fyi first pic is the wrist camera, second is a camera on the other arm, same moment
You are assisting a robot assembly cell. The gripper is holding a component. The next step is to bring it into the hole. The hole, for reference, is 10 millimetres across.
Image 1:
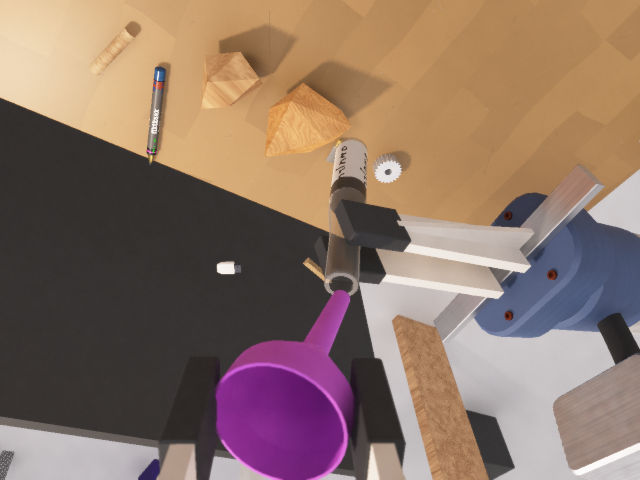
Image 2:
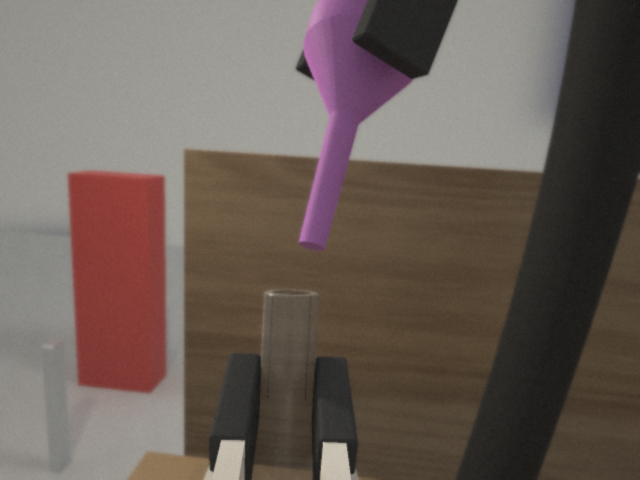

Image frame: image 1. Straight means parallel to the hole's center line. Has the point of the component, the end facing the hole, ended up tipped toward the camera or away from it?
Away from it
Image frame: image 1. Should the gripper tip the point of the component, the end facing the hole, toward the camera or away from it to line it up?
Toward the camera
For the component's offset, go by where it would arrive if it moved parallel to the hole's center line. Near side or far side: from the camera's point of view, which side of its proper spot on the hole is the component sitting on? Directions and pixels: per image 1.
Near side
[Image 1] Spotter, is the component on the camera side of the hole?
Yes
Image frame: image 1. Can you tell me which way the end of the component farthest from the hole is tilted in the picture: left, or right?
Left
